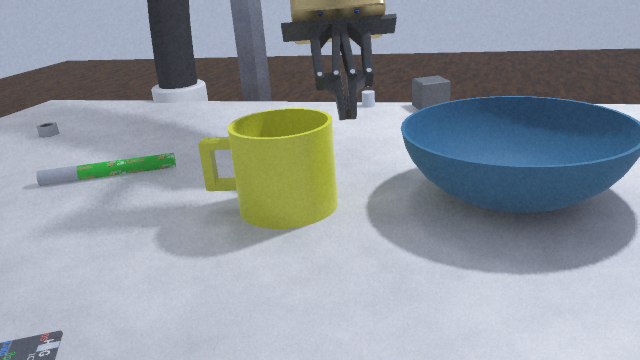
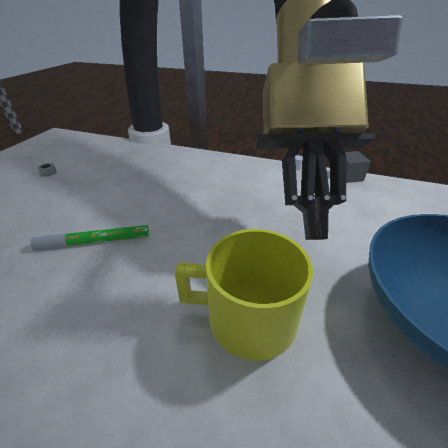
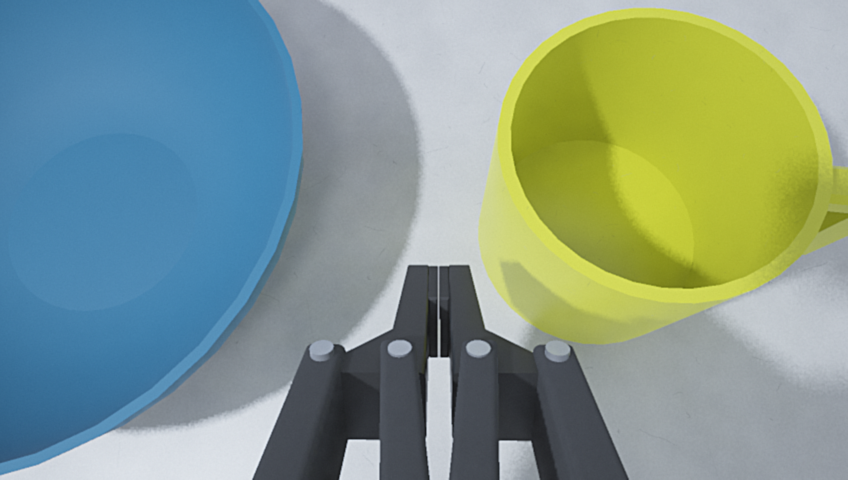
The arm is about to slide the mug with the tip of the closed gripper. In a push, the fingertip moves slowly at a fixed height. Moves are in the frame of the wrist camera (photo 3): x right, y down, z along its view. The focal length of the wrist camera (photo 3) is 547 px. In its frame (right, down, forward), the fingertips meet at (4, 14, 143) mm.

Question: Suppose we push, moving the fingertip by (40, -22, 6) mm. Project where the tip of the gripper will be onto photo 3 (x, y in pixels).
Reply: (583, 210)

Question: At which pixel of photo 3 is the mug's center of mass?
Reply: (627, 207)

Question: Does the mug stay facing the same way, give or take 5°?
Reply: Yes

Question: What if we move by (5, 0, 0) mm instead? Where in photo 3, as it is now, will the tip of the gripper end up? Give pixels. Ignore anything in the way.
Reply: (456, 294)

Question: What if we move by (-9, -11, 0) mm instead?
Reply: (404, 250)

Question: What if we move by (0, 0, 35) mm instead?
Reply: (435, 283)

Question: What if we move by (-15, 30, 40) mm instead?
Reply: (391, 371)

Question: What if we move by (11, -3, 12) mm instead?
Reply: (477, 278)

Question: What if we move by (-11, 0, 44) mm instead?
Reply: (402, 281)

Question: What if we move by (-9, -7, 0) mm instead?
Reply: (406, 267)
